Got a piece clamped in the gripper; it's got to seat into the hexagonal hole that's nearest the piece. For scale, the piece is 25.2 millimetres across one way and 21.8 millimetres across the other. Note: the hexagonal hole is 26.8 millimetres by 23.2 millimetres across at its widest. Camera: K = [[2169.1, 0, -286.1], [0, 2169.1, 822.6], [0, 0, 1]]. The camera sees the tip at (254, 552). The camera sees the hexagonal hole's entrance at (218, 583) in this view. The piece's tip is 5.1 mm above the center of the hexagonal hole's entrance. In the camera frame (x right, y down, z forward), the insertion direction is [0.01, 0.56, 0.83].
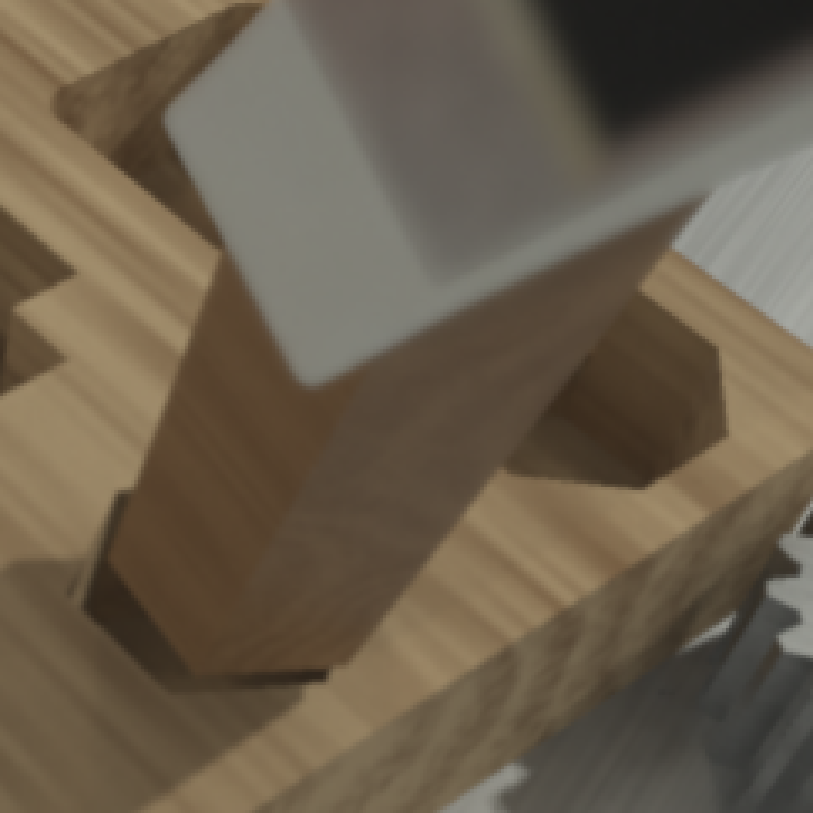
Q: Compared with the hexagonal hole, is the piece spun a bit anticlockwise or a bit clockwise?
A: clockwise

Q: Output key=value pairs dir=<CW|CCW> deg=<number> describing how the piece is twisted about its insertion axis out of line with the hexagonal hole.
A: dir=CW deg=2

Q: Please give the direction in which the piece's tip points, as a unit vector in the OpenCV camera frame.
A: [0.04, 0.25, 0.97]

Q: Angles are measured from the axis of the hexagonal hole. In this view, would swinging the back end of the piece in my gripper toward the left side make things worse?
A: No

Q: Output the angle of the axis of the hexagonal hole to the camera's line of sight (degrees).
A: 42°

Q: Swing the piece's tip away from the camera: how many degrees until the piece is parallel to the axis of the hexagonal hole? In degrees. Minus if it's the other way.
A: -19

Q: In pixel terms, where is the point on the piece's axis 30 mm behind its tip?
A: (338, 399)

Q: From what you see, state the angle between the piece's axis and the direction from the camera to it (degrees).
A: 24°

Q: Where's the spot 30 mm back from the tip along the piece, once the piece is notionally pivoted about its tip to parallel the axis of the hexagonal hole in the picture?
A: (335, 284)

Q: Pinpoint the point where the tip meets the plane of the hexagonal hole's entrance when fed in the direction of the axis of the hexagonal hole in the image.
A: (242, 591)

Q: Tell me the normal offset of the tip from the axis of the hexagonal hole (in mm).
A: 2 mm

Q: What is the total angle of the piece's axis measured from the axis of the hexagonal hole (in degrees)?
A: 20°
